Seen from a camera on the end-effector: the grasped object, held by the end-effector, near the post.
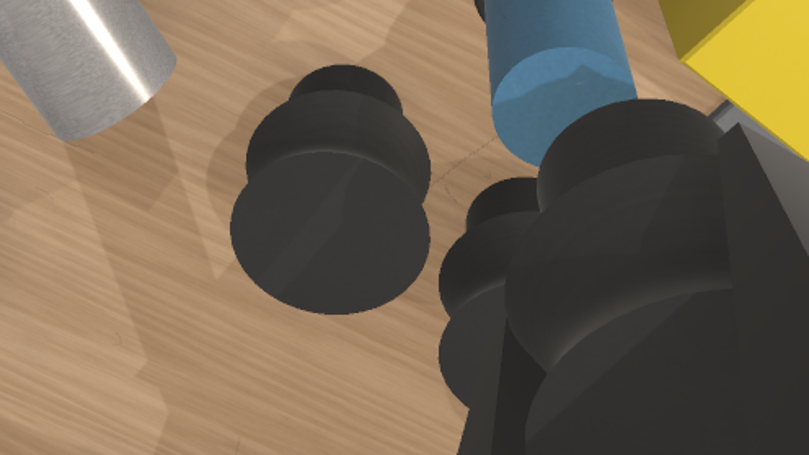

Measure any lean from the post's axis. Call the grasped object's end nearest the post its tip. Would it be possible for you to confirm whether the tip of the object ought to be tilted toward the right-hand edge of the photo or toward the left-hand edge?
It ought to be tilted toward the right-hand edge.
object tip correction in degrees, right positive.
2.4
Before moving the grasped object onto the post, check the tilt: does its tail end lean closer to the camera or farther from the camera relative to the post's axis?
Farther
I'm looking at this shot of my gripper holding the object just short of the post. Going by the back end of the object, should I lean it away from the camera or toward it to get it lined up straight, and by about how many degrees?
Toward the camera, 1.6°
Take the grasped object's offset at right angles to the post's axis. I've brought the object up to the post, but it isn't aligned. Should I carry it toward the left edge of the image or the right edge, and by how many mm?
The left edge, 6.7 mm
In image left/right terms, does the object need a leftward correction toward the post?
Yes
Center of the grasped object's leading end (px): (635,180)
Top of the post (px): (564,110)
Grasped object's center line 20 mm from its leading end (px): (669,289)
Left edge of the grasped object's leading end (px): (537,200)
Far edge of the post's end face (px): (577,168)
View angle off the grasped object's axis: 36.1 degrees
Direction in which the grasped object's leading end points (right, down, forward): [0.08, -0.52, 0.85]
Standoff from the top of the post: 17.9 mm
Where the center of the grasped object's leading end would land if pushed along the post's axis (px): (617,105)
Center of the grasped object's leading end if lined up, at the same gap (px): (577,186)
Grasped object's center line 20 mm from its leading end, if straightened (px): (660,286)
